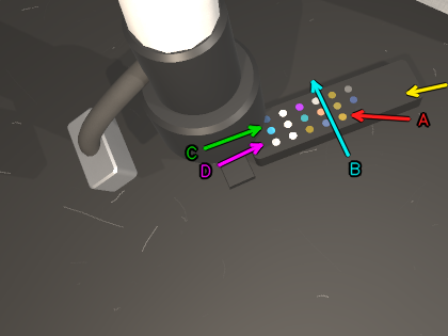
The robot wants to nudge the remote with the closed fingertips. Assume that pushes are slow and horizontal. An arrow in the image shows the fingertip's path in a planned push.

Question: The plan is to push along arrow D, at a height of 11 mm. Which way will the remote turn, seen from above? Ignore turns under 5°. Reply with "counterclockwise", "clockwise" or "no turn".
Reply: no turn
